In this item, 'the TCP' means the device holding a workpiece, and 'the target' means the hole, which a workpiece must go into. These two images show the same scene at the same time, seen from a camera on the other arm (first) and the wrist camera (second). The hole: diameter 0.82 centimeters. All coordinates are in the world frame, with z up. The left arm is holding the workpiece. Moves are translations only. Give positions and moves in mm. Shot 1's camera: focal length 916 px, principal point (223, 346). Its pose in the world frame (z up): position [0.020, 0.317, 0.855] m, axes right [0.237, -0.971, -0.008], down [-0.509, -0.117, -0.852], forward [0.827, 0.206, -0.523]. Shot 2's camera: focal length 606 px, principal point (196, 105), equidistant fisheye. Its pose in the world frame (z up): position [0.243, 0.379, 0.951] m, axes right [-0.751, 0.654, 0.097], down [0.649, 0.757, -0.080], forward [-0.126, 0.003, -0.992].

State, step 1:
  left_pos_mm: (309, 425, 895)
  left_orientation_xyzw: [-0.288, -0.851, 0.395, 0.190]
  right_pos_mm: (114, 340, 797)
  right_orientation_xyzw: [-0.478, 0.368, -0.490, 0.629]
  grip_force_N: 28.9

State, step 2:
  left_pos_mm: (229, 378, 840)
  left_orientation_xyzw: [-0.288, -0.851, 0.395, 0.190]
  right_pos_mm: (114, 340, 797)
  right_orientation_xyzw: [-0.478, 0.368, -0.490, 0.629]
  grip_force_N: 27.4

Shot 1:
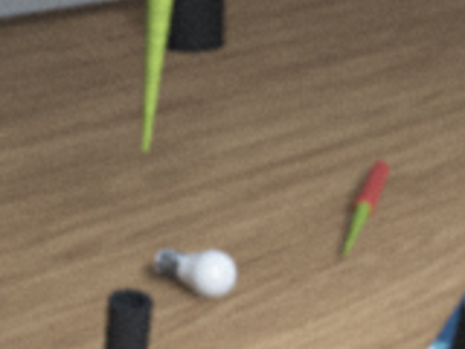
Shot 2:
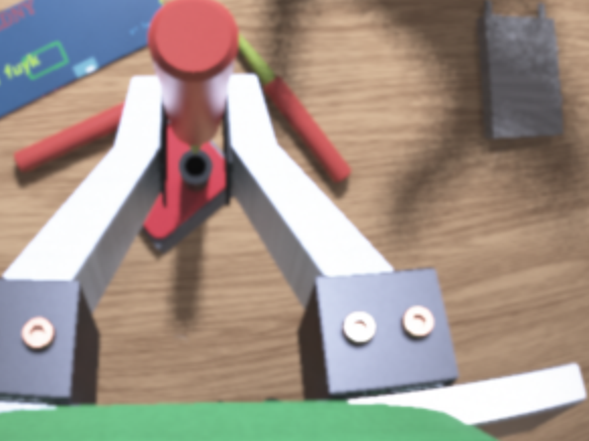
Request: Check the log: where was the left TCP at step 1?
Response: (309, 425, 895)

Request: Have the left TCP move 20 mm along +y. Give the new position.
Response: (229, 398, 840)
